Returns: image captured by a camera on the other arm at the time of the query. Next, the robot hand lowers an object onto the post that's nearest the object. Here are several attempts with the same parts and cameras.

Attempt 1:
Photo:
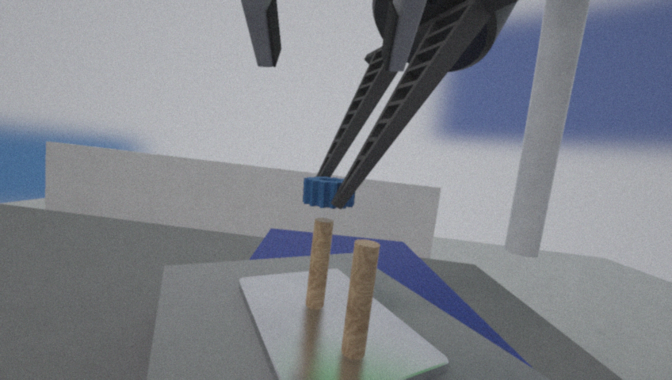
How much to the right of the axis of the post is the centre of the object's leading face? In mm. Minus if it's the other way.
1.3
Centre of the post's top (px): (324, 219)
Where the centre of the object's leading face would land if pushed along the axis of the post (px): (326, 221)
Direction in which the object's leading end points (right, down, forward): [-0.07, 0.99, 0.14]
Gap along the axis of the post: 11.0 mm

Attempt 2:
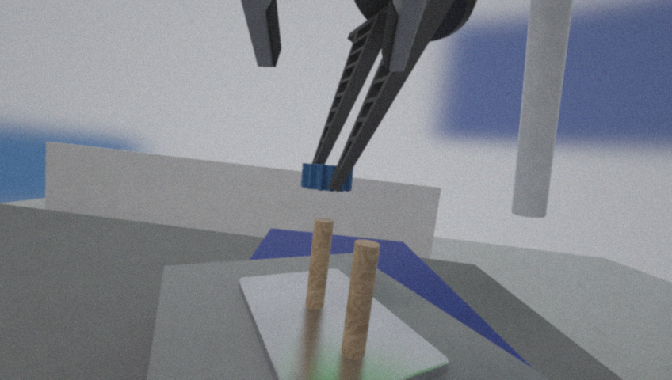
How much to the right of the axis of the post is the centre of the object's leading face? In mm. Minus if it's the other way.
-1.1
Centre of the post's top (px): (324, 219)
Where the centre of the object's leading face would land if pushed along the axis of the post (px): (322, 219)
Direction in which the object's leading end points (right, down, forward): [-0.08, 0.99, 0.10]
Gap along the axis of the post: 19.3 mm

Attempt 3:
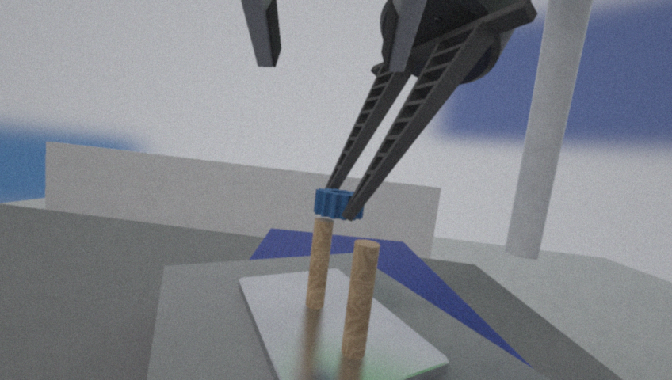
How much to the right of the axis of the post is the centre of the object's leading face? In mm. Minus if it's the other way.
8.1
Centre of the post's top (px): (324, 219)
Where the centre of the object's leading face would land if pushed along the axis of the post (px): (337, 220)
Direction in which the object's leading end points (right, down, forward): [-0.12, 0.99, 0.11]
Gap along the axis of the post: 3.6 mm
